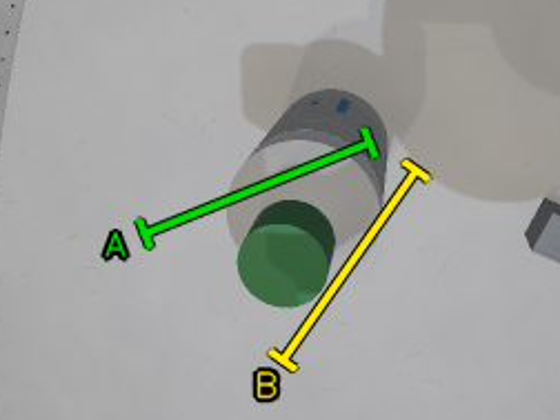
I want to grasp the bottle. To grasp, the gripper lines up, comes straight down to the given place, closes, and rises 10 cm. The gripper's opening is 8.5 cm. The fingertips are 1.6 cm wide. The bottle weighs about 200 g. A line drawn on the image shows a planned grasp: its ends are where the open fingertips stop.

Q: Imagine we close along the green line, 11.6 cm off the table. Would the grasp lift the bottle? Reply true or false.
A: false
